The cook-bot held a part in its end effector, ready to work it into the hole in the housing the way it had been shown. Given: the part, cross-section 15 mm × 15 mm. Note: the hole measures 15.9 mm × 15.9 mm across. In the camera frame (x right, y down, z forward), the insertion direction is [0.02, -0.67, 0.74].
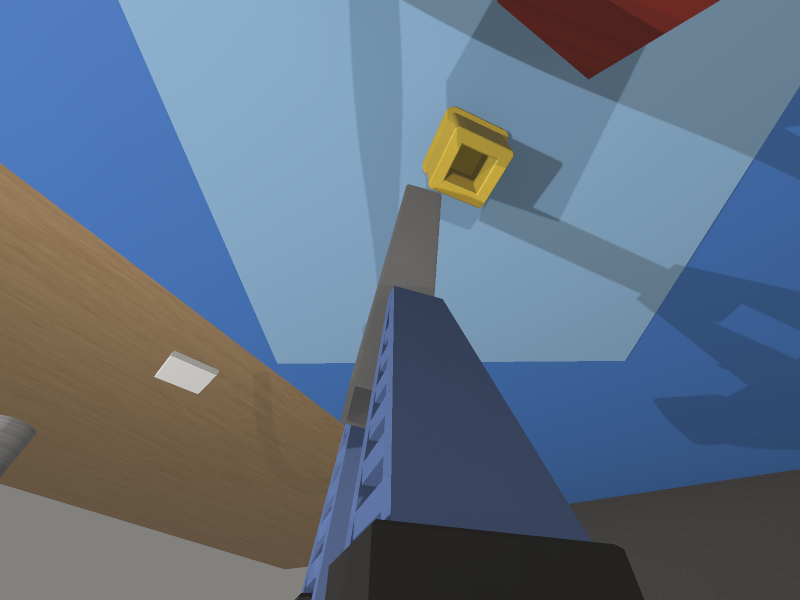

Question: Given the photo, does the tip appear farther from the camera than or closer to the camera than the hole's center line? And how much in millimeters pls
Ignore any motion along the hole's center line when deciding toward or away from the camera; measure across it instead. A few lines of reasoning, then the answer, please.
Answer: Tip at (419, 205), hole at (470, 170)
Gap along the axis ≈ 9.8 mm
Pushed straight in, it lands at (419, 195)
Its miss has a component of 11.6 px farther from the camera
Scale that way ≈ 2.23 px/mm
Offset = 11.6 / 2.23 = 5.2 mm
Answer: farther, 5.2 mm

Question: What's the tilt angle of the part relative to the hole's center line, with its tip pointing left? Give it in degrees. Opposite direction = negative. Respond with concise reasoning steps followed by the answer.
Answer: Tip at (419, 205)
50 mm back along its center line: (407, 272)
If it were straight, that would be at (423, 279)
The difference has a component of 14.0 px left
At about 3.21 px/mm, that's 14.0 / 3.21 = 4.4 mm
Its rear end leans asin(4.4 / 50) = 5° that way, so its tip points right
Answer: -5

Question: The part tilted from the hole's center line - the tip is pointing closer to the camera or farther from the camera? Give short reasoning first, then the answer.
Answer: Tip at (419, 205)
50 mm back along its center line: (407, 272)
If it were straight, that would be at (423, 279)
The difference has a component of 9.5 px closer to the camera
At about 2.58 px/mm, that's 9.5 / 2.58 = 3.7 mm
Its rear end leans asin(3.7 / 50) = 4° that way, so its tip points farther from the camera
Answer: farther

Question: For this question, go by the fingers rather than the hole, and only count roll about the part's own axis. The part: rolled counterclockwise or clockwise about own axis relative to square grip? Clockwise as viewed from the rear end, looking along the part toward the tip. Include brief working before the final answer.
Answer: Across its tip, its midline runs from (402, 200) to (436, 210)
Square in the fingers, that would run from (403, 198) to (436, 212)
So it's rolled about 7° counterclockwise
Answer: counterclockwise

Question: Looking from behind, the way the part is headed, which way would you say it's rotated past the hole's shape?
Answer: Counterclockwise.
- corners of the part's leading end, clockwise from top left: (406, 183), (442, 193), (431, 225), (398, 216)
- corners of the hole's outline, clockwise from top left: (462, 144), (496, 160), (476, 194), (444, 180)
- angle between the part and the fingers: 8°
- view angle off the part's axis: 24°
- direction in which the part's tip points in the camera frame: [0.12, -0.63, 0.77]
